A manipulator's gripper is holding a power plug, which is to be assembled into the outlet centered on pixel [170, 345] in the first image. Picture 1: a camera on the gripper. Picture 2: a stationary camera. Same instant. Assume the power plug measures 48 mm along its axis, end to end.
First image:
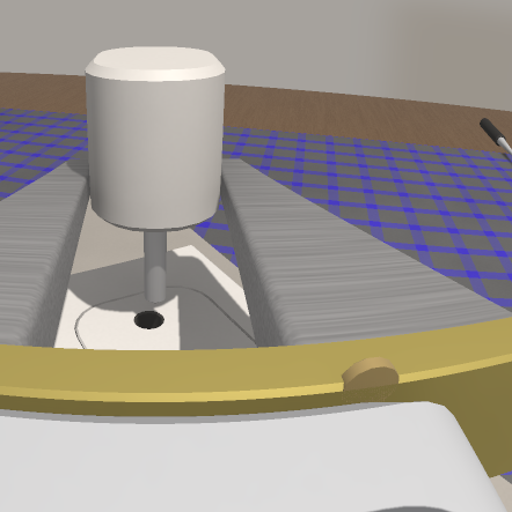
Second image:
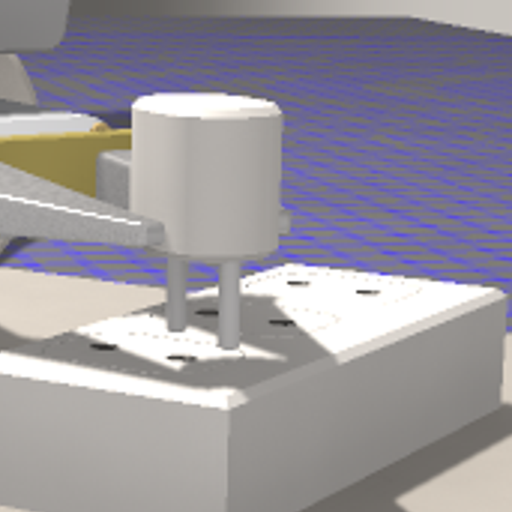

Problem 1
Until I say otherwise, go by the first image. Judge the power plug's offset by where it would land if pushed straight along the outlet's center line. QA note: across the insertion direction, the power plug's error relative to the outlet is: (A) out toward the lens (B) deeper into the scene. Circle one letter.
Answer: B

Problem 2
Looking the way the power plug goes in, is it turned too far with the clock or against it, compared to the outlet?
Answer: With it

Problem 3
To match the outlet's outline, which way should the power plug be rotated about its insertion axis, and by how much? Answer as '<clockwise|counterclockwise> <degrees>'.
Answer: counterclockwise 26

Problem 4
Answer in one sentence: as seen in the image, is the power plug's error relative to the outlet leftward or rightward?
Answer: Its error is leftward.

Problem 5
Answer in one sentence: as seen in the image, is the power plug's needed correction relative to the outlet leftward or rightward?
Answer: Its needed correction is rightward.

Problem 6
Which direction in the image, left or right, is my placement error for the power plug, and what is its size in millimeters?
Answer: Left, 3.2 mm
